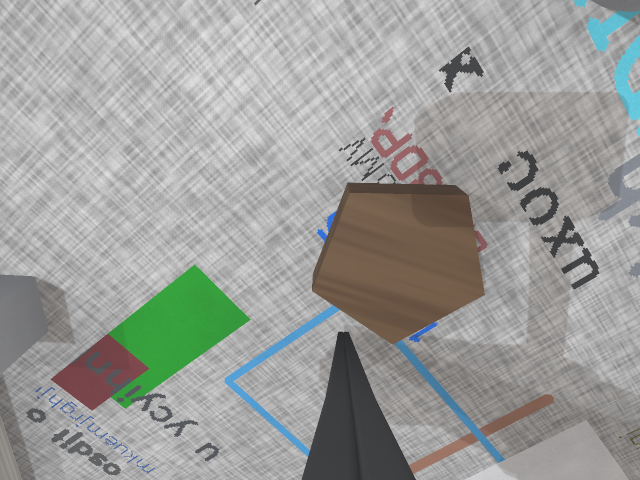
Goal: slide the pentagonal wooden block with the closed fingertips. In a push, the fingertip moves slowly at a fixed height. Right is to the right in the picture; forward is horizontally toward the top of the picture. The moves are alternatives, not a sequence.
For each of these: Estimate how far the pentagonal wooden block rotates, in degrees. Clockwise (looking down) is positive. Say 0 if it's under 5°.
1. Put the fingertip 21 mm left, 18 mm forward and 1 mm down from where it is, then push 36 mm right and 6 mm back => -18
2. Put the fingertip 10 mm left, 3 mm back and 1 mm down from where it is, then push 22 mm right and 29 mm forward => 0
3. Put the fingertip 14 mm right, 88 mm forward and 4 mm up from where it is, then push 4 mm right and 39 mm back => 0
